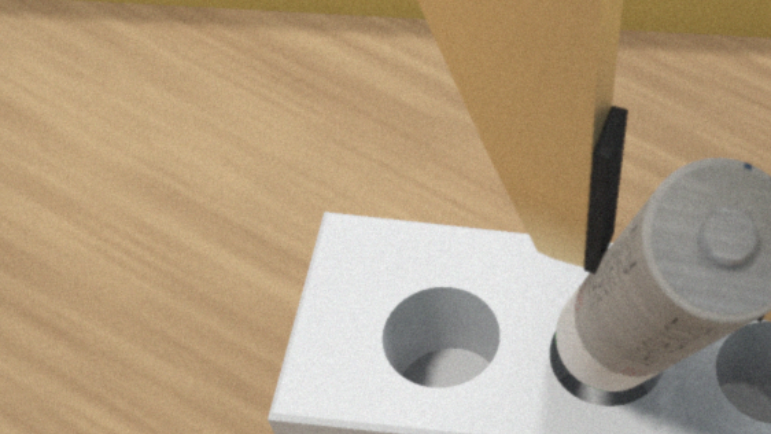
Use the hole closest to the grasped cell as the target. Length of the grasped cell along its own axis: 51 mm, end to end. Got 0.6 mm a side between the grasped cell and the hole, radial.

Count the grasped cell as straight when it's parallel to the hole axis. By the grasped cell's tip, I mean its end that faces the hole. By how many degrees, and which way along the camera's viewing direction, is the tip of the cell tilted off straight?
19.4° away from the camera

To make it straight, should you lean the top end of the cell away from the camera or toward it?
away

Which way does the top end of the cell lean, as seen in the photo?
Right

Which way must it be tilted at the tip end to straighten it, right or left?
right
